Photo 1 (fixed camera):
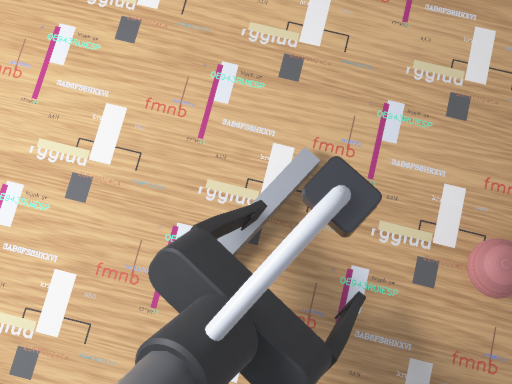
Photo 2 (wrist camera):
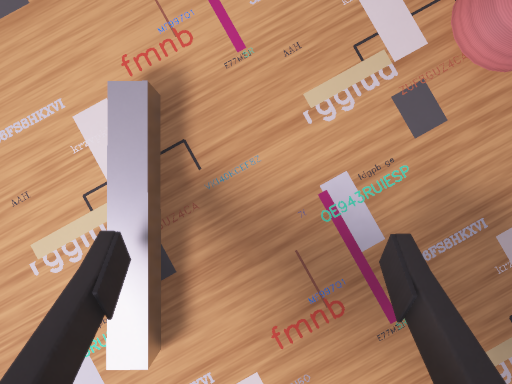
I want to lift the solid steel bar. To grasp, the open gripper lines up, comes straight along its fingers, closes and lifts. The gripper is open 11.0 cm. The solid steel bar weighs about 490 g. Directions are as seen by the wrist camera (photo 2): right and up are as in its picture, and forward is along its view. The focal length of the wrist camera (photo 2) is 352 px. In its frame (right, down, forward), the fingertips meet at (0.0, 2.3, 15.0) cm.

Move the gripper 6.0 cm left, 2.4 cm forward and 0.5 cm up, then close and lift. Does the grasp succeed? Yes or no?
Yes

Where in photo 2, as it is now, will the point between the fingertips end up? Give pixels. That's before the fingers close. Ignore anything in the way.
(133, 228)

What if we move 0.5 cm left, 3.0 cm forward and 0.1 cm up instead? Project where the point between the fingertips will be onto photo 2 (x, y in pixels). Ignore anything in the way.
(245, 235)
